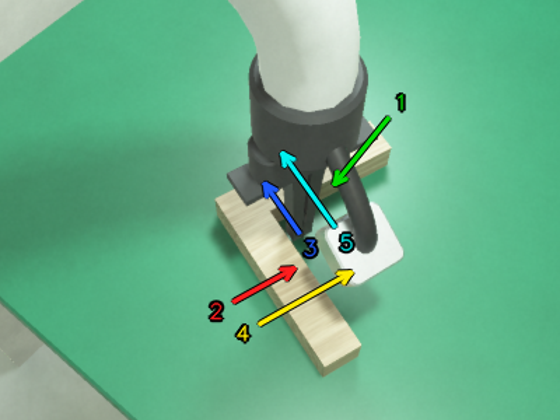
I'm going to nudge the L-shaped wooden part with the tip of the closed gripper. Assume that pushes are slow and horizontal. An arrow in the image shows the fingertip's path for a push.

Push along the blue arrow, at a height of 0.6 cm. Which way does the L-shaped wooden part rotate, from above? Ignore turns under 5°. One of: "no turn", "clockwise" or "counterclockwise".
no turn
